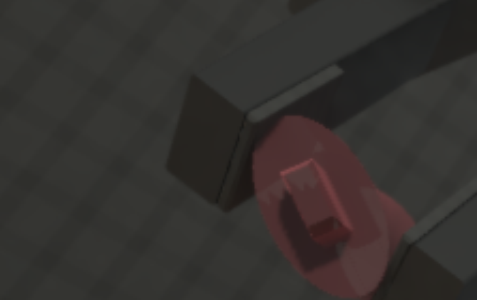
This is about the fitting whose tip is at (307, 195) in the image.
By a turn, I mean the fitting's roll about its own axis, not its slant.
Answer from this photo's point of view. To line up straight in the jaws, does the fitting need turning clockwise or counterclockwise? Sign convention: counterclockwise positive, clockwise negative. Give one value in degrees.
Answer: 25
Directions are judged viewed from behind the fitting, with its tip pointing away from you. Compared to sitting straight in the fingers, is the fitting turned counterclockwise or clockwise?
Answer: counterclockwise
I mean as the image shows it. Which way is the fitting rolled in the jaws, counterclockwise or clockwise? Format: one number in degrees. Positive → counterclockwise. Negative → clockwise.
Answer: -25
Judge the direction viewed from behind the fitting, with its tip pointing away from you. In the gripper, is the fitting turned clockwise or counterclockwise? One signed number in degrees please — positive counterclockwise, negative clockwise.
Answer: 25
